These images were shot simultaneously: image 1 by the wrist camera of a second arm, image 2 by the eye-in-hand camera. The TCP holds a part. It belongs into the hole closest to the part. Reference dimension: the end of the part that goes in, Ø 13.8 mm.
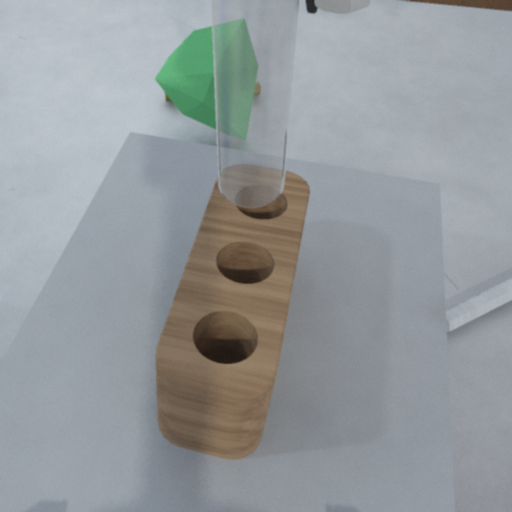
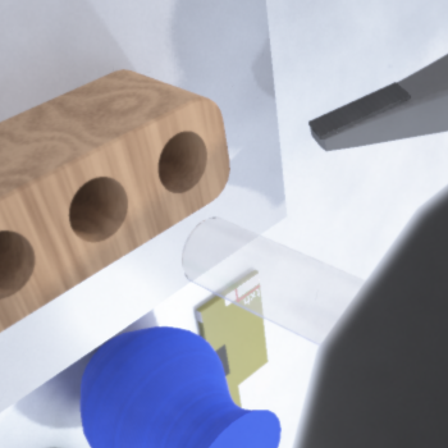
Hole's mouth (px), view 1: (245, 262)
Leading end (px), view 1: (251, 186)
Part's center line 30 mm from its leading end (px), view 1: (253, 64)
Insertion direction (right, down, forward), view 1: [-0.01, 0.68, 0.73]
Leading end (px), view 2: (203, 248)
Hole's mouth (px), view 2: (99, 210)
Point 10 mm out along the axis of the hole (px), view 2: (127, 226)
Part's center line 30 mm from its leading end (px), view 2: (331, 308)
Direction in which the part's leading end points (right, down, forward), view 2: [-0.81, -0.40, 0.44]
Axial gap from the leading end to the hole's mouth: 28.5 mm
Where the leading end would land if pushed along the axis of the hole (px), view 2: (117, 201)
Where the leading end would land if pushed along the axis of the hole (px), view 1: (239, 275)
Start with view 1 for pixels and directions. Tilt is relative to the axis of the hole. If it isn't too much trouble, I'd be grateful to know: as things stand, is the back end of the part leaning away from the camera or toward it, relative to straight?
Toward
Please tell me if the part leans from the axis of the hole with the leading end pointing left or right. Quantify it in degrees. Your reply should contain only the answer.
Right, 4.1°
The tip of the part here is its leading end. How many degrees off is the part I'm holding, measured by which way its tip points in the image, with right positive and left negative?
4.1°
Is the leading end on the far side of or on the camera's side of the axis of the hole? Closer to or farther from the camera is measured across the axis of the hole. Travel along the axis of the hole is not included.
Camera's side
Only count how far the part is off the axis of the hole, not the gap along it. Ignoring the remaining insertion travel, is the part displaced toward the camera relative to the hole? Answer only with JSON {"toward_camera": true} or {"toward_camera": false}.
{"toward_camera": true}
